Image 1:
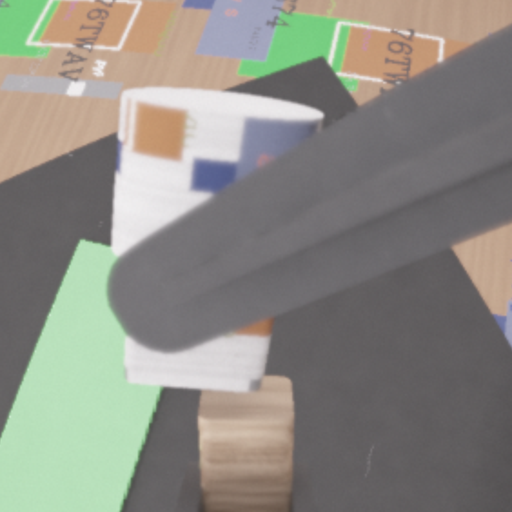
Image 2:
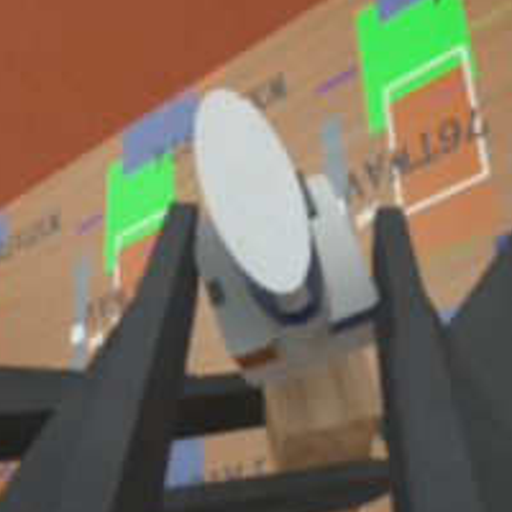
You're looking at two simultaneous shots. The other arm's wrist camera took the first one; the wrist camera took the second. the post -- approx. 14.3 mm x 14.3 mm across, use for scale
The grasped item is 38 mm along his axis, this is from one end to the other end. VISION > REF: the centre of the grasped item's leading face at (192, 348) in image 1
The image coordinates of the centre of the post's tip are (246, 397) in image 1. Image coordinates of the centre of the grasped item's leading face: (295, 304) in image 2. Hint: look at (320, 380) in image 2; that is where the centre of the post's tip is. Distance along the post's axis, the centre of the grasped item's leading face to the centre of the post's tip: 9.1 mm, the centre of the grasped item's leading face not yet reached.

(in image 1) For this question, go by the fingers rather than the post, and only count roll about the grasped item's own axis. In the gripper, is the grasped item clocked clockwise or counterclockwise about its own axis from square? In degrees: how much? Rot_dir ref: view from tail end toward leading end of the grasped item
21° counterclockwise
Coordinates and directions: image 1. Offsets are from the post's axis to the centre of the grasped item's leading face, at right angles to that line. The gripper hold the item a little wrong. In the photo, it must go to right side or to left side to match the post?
Right side
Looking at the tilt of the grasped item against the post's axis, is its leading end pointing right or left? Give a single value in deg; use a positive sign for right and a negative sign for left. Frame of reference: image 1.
-8
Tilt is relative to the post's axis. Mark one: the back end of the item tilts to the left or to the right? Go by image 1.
right
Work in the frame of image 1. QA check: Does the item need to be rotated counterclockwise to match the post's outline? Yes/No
No
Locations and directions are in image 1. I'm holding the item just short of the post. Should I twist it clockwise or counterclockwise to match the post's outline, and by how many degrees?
Clockwise, 5 degrees.
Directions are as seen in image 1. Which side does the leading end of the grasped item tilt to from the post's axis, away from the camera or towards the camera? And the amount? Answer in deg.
10° away
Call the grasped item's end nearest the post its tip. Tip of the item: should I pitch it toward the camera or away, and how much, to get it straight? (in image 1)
Toward, 10°
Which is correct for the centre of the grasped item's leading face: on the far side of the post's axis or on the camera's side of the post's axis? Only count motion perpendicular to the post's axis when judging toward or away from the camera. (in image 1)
camera's side
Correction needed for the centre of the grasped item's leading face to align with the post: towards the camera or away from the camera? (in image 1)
away
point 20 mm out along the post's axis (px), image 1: (245, 275)
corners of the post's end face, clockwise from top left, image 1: (203, 376), (290, 376), (294, 420), (197, 420)
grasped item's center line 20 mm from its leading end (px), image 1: (207, 227)
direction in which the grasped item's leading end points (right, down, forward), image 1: [-0.15, 0.81, 0.57]
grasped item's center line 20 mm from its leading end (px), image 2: (274, 249)
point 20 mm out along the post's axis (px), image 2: (324, 311)
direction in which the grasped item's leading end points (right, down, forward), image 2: [0.12, 0.55, 0.83]
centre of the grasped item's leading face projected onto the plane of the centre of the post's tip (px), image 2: (295, 335)
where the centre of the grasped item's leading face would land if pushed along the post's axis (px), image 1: (195, 402)
